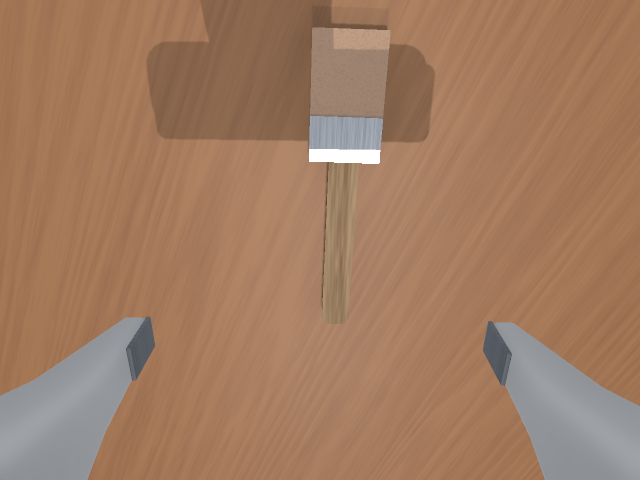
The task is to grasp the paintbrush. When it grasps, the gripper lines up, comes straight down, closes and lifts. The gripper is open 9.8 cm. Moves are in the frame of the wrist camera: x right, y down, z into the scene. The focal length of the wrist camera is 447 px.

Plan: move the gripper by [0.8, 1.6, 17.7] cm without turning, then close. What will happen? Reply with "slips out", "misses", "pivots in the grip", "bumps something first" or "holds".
holds

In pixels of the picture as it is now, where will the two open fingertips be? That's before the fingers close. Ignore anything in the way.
[259, 302] and [401, 304]

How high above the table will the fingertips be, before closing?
0.6 cm

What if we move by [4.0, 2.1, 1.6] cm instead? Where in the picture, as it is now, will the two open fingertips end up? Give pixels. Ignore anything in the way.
[290, 385] and [587, 389]

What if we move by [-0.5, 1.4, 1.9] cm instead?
[158, 360] and [449, 364]
